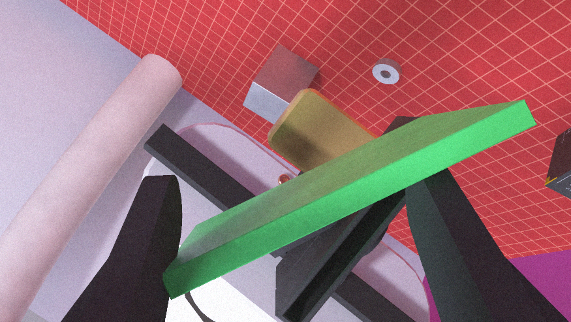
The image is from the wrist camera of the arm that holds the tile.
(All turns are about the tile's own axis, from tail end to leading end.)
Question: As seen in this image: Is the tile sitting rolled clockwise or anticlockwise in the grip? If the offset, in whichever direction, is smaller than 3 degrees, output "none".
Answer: anticlockwise
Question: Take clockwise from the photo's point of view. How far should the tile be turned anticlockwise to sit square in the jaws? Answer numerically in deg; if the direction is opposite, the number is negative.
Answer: -23.2
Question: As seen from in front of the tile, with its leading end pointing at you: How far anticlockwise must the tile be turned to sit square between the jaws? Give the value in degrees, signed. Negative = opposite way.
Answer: 23.2
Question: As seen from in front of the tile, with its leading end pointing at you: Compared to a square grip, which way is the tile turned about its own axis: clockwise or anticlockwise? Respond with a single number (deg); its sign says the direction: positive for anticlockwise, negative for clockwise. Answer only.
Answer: -23.2
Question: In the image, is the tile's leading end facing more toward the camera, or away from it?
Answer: away
